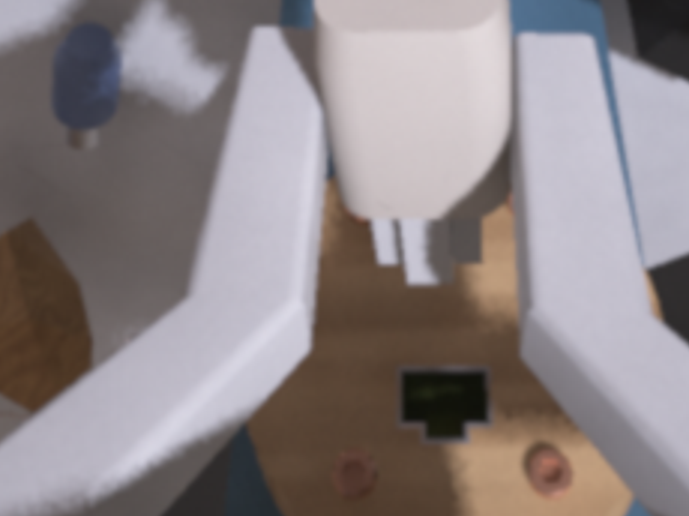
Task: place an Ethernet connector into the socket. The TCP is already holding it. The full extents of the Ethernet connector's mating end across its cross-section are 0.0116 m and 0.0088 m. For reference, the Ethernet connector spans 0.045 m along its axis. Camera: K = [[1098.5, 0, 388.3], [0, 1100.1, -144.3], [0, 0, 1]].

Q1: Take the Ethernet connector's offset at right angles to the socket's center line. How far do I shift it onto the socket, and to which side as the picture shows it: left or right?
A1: 1 mm to the right

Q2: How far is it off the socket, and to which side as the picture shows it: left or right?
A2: 1 mm to the left
